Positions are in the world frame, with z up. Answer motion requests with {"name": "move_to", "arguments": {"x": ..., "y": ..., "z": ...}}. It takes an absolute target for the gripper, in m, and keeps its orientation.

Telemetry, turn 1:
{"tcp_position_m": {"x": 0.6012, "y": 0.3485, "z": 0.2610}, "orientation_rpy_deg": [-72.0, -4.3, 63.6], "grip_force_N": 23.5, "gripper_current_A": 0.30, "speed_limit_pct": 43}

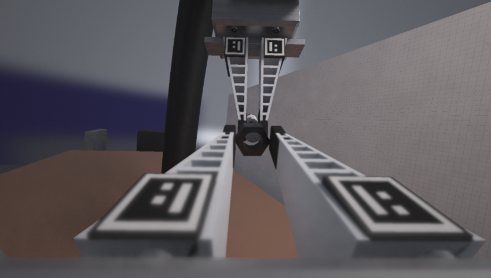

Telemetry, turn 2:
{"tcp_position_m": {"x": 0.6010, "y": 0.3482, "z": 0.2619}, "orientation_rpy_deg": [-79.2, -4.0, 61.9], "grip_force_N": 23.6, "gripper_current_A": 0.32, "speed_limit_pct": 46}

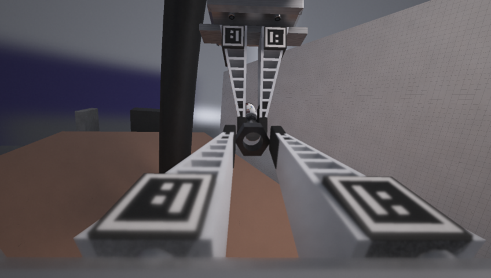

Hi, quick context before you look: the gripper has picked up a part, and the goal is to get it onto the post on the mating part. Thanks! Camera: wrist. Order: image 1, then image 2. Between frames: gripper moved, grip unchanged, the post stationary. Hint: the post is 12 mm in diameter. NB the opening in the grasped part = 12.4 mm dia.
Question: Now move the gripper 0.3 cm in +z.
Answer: {"name": "move_to", "arguments": {"x": 0.6010, "y": 0.3482, "z": 0.2649}}
